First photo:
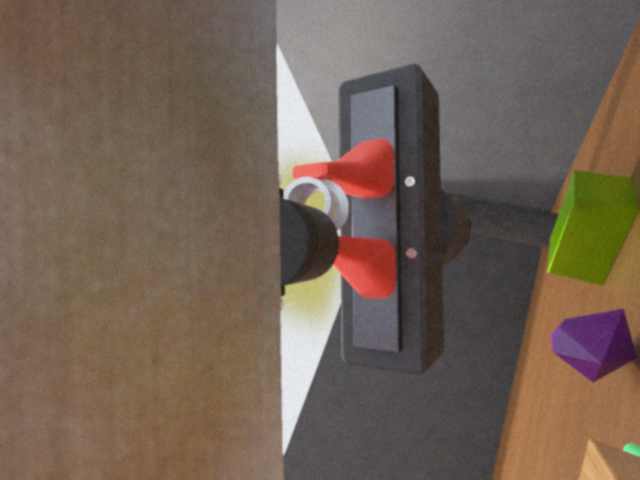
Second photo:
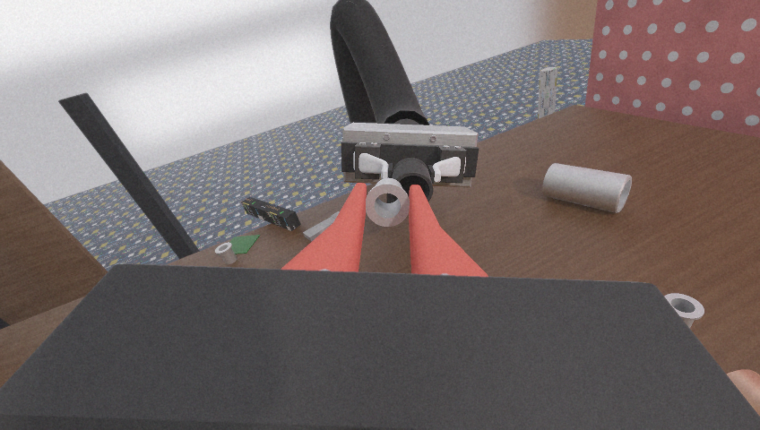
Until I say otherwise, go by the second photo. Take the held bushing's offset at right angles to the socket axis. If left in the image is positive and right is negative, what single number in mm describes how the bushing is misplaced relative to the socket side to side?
+12.8 mm
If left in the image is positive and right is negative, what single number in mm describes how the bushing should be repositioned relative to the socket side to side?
-12.8 mm
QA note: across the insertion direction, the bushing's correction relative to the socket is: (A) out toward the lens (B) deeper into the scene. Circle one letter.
B
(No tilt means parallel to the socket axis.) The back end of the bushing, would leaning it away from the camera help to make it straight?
Yes
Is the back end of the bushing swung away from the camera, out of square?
No
